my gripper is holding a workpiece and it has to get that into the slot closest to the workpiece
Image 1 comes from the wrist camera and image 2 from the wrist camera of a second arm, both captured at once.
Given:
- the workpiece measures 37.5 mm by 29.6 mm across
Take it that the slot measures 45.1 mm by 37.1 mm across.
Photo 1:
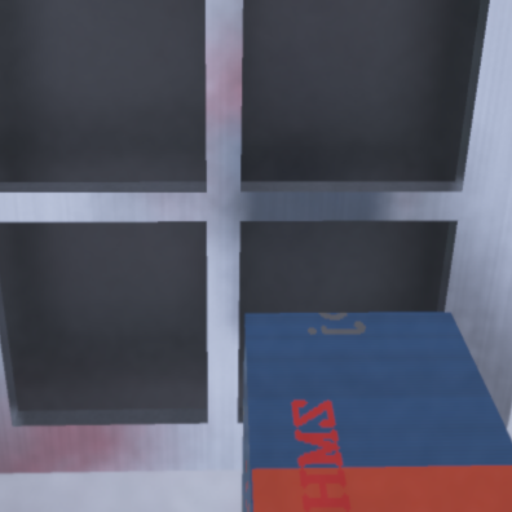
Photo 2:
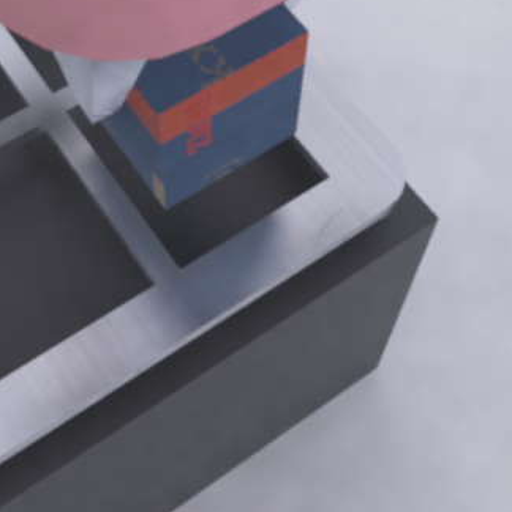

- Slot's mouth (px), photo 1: x=341, y=327
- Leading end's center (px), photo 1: x=339, y=411
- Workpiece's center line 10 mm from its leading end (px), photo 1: x=352, y=476
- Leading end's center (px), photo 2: x=177, y=102
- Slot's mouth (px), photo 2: x=195, y=143
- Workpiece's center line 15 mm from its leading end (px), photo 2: x=175, y=56
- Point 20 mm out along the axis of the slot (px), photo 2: x=193, y=89
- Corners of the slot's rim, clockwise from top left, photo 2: x=65, y=111, x=208, y=34, x=330, y=177, x=180, y=269
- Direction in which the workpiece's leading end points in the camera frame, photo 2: [-0.01, 0.53, 0.85]
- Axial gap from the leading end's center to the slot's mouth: 18 mm
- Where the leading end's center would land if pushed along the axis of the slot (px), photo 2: x=180, y=149
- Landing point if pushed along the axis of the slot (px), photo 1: x=322, y=325

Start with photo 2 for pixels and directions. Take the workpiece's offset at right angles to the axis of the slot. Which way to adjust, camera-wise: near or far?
Far.

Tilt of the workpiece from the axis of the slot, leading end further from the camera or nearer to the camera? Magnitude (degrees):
0°
